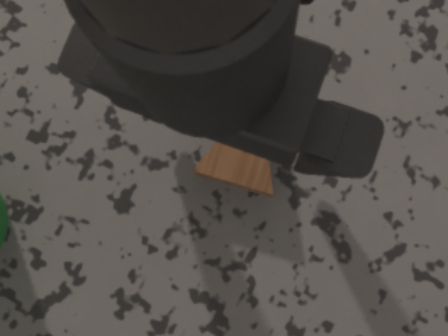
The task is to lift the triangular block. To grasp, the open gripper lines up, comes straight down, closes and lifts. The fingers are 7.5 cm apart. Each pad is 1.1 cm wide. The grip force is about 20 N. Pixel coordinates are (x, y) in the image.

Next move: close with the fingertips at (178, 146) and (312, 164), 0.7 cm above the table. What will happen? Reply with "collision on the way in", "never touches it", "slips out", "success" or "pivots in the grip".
success
